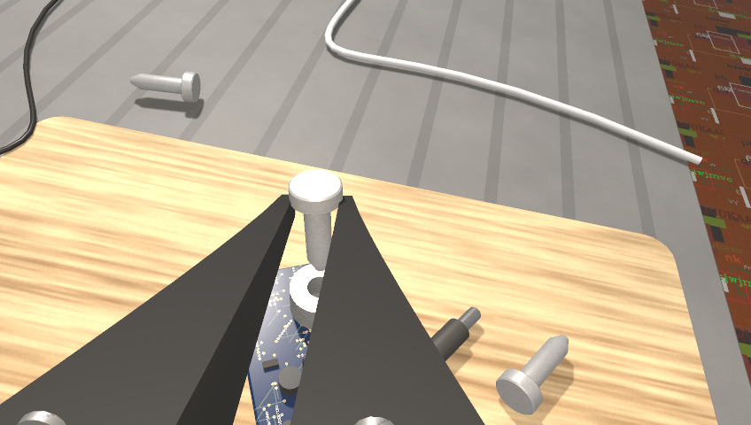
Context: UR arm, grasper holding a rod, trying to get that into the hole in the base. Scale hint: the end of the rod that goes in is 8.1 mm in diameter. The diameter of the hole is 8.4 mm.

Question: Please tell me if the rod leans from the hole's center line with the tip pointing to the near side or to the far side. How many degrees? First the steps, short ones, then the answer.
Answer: Tip at [320, 267]
30 mm back along its center line: [315, 193]
If it were straight, that would be at [323, 205]
The difference has a component of 12.9 px to the far side
At about 2.55 px/mm, that's 12.9 / 2.55 = 5.1 mm
Its top leans asin(5.1 / 30) = 10° that way, so its tip points to the near side
Final answer: near side, 10°
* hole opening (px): [319, 287]
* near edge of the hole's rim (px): [319, 297]
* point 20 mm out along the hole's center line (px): [321, 250]
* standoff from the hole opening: 11.1 mm
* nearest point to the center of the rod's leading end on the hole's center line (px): [320, 267]
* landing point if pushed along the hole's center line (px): [319, 287]
